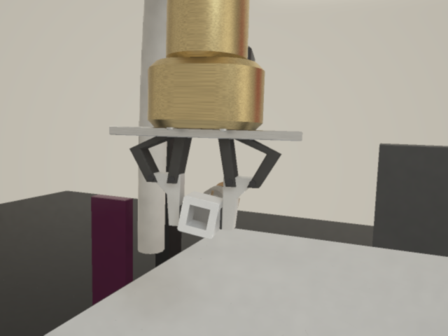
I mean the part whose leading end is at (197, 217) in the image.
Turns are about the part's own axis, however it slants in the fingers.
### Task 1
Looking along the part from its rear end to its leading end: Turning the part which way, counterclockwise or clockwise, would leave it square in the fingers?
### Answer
clockwise
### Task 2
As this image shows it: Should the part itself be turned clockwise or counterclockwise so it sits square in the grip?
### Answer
counterclockwise
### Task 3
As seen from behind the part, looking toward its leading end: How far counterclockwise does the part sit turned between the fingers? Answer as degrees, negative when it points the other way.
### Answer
+10
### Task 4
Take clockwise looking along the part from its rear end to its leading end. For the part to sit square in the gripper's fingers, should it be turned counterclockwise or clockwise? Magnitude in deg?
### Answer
10 degrees clockwise
